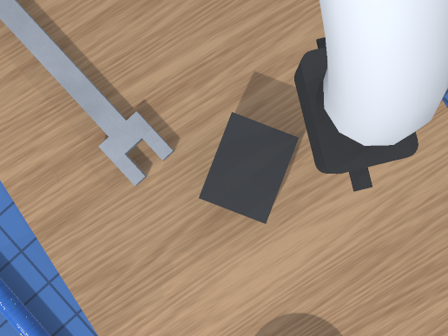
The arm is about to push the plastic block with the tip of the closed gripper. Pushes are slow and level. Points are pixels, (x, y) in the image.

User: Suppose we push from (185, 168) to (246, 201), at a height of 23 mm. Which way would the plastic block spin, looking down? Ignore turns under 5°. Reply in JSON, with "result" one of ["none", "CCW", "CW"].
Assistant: {"result": "CCW"}
